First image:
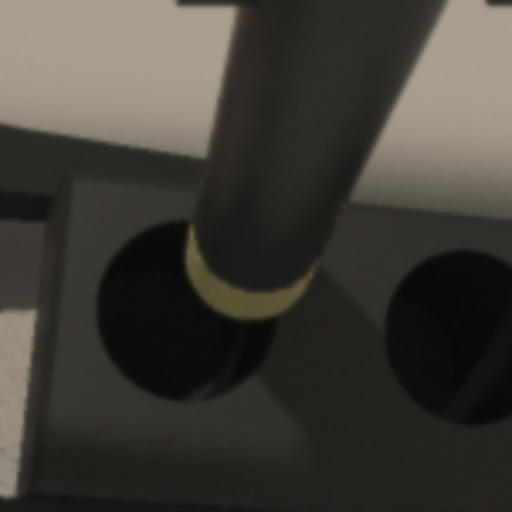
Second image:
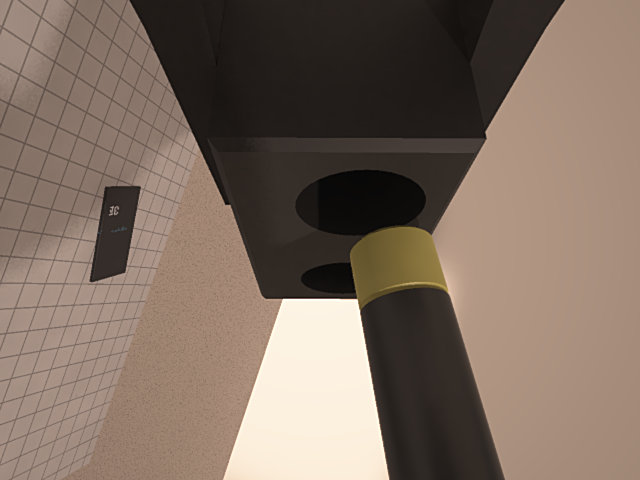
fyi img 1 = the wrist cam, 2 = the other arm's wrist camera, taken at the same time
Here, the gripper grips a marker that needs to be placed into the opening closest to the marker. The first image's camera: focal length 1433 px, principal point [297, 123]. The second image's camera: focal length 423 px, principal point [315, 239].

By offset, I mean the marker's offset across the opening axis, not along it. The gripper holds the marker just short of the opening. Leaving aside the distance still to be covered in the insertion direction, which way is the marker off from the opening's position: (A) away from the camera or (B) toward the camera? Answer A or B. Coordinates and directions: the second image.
A
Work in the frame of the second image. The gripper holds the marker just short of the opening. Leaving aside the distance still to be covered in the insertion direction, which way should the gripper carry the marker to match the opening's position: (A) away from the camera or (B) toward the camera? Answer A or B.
B
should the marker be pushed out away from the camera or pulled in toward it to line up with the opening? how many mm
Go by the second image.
pulled in toward the camera, 7.3 mm
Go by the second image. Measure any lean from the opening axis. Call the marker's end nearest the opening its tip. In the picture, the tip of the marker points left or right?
left
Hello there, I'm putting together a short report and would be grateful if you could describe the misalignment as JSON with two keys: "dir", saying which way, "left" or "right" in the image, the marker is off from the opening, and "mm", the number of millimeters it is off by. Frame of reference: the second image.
{"dir": "right", "mm": 5.0}
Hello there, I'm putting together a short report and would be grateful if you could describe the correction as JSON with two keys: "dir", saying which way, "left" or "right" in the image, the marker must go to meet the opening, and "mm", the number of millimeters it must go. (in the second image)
{"dir": "left", "mm": 5.0}
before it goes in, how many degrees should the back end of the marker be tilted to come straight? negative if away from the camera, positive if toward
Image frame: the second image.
-5°
